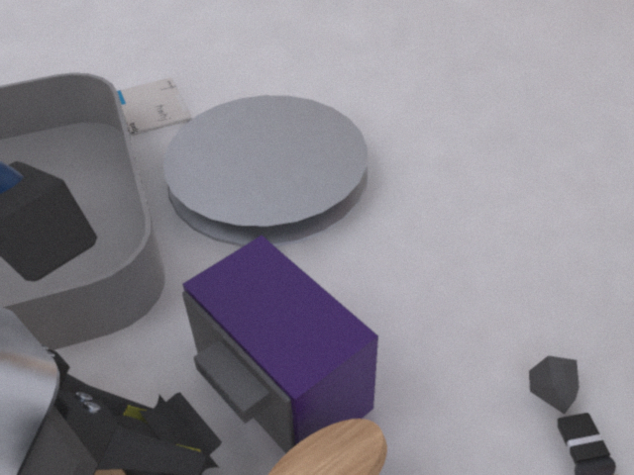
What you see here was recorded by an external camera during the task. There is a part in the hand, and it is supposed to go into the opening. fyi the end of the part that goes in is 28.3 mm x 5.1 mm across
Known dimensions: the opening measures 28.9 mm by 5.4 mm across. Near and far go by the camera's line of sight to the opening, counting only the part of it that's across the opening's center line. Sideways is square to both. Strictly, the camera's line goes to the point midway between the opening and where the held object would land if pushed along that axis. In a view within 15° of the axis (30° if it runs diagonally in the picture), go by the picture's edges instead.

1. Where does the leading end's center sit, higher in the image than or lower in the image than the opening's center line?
Lower
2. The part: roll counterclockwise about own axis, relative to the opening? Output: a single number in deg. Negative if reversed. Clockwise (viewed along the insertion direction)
-7
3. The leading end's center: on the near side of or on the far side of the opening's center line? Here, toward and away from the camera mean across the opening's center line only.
Far side
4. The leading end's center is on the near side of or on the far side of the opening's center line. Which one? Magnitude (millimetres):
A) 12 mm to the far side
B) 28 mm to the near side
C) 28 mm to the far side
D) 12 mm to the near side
A
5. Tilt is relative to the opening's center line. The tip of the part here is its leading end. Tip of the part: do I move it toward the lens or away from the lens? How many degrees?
Away from the lens, 9°
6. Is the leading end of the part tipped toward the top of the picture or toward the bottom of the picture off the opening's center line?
Up
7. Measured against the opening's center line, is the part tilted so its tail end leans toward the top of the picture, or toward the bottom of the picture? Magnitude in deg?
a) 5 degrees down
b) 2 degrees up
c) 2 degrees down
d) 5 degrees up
a
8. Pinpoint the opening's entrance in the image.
(218,389)
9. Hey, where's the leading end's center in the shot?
(202,418)
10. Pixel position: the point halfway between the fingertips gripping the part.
(176,441)
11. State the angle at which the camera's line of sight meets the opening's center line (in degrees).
77 degrees
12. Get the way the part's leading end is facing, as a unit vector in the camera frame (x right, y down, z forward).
[0.74, -0.60, 0.30]
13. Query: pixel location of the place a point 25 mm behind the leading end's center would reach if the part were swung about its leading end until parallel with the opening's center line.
(146,458)
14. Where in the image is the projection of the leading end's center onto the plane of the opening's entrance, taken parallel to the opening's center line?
(220,404)
